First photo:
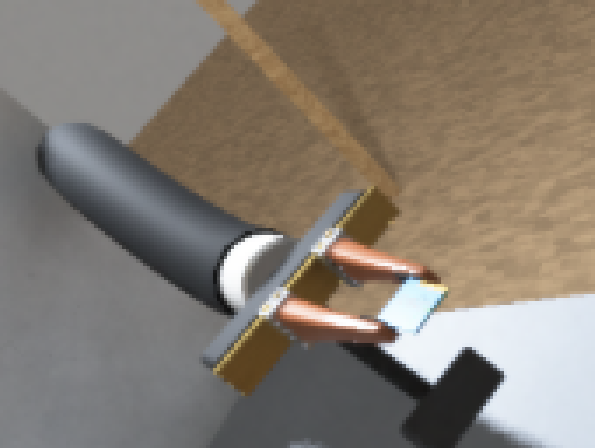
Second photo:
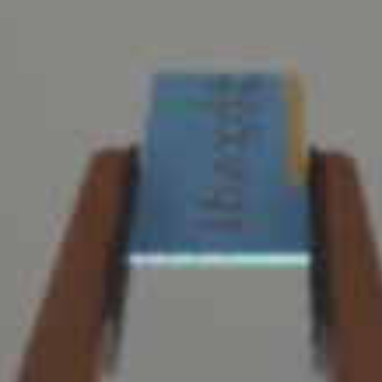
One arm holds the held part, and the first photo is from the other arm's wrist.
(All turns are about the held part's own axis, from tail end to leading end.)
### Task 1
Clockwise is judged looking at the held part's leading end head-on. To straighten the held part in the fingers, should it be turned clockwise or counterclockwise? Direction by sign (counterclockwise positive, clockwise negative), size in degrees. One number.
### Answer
0
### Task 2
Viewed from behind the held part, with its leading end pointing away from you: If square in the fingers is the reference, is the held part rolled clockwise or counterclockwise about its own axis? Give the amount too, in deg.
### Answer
0°
